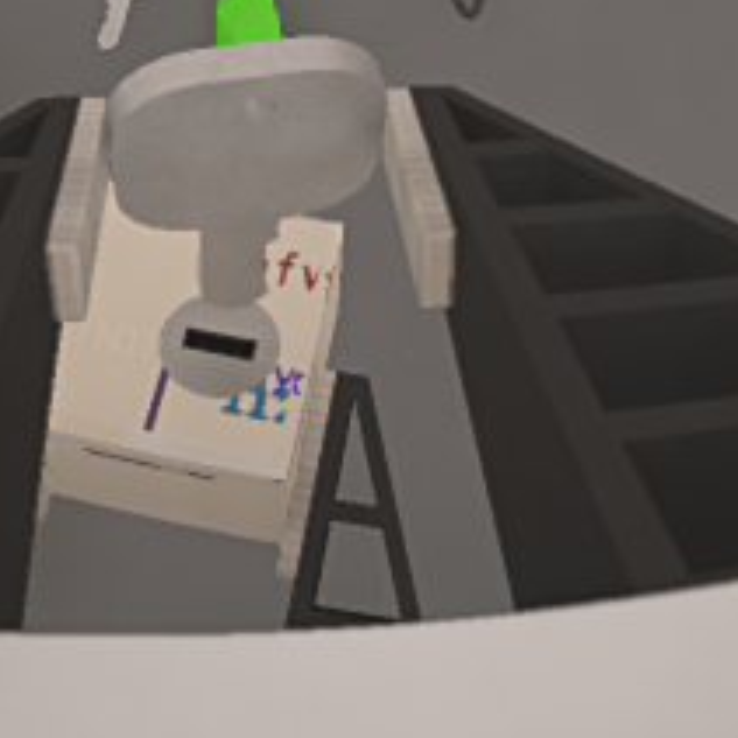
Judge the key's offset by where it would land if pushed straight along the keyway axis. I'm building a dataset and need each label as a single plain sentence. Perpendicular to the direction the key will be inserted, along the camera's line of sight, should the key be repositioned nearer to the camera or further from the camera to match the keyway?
It should be repositioned nearer to the camera.
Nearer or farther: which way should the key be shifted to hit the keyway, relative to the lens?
Nearer
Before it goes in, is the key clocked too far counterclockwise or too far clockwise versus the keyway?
counterclockwise
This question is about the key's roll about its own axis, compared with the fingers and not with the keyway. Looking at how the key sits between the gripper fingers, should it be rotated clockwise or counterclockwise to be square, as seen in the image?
Clockwise
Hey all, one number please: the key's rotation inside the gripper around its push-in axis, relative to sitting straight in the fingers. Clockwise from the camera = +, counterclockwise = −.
-9°
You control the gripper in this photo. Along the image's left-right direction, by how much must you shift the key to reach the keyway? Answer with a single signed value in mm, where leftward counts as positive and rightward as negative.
+2.3 mm
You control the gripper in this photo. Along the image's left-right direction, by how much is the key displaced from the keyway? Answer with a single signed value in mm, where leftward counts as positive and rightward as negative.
-2.3 mm
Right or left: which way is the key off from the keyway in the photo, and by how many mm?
Right, 2.3 mm
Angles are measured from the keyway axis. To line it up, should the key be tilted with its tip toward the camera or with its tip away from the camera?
Tilt it 4° with its tip toward the camera.
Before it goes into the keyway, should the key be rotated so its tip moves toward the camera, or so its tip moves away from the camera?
It should be rotated so its tip moves toward the camera.
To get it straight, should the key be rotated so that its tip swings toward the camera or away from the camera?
Toward the camera
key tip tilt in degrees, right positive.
-3
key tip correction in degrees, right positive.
3
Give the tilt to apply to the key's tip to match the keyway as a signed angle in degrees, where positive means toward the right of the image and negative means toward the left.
+3°
